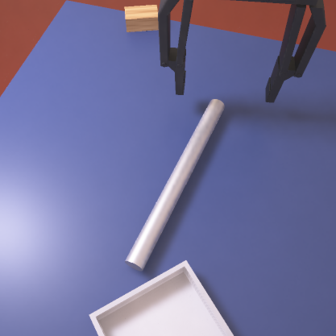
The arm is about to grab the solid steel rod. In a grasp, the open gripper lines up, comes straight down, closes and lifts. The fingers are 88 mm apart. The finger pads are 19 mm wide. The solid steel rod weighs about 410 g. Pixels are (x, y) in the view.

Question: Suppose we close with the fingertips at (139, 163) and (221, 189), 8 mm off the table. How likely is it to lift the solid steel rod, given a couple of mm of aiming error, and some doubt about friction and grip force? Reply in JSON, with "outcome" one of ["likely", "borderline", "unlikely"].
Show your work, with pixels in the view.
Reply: Way in: clear.
The fingers overlap it by 10 mm from their tips.
Width at the pads: 18 mm
Once gripped, the pads press on it head-on.
Weight: about 410 g
Center of mass: (180, 175), 0 mm horizontally from the middle of where it's gripped
The pads can hold that.
Answer: {"outcome": "likely"}
